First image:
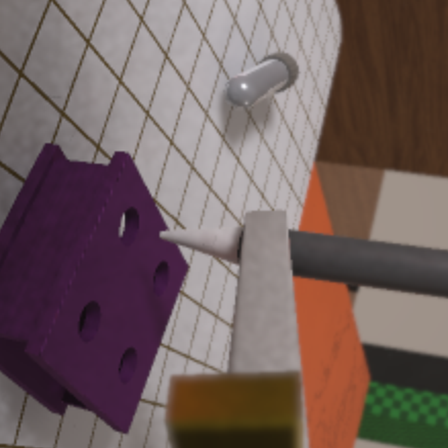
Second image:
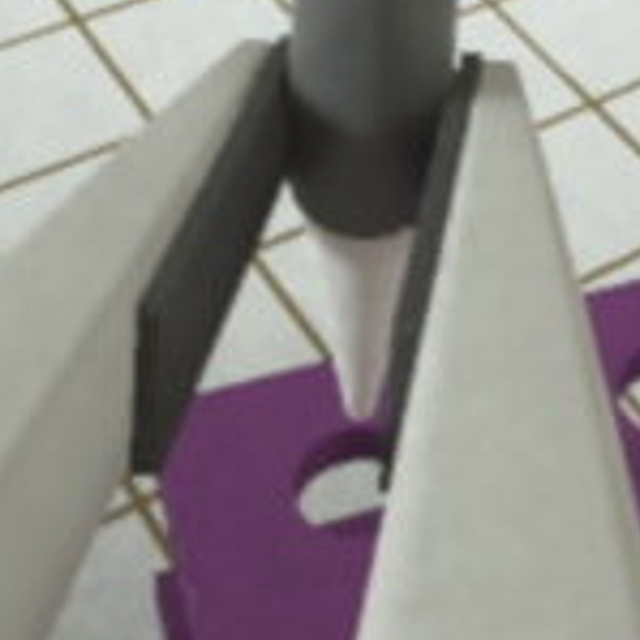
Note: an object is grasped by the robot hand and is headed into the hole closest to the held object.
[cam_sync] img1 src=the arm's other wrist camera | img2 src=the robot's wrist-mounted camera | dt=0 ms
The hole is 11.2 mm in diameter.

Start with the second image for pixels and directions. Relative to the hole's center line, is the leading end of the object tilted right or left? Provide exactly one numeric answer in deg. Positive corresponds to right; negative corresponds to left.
0
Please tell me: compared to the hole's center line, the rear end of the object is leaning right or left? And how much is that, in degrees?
0°
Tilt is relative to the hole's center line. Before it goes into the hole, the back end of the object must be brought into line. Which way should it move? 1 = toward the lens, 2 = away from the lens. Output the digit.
1
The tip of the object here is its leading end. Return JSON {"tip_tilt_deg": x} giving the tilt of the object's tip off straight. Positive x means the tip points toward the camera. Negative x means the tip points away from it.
{"tip_tilt_deg": 2}
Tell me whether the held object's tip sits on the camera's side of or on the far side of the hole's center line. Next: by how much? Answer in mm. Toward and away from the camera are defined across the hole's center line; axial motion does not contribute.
Camera's side, 1 mm
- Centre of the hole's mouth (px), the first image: (129, 226)
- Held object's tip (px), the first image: (161, 234)
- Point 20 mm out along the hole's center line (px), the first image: (195, 237)
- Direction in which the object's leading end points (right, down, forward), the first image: [-0.96, -0.13, 0.24]
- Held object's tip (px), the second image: (360, 409)
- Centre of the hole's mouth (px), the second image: (360, 480)
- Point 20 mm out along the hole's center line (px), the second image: (365, 317)
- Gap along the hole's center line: 11 mm
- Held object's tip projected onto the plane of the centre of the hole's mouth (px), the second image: (357, 493)
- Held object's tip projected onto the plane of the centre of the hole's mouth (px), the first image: (127, 229)
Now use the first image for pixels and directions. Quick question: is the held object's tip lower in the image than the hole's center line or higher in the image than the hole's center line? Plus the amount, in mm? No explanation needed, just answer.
Lower, 1 mm
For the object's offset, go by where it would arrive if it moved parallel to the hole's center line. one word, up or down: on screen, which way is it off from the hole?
down
